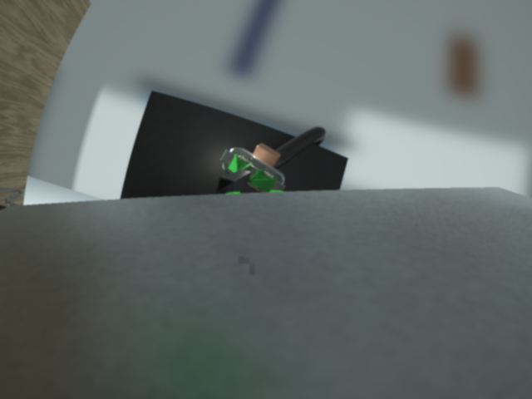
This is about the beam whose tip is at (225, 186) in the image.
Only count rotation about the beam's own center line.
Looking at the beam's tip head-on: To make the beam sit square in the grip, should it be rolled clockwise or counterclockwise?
Clockwise
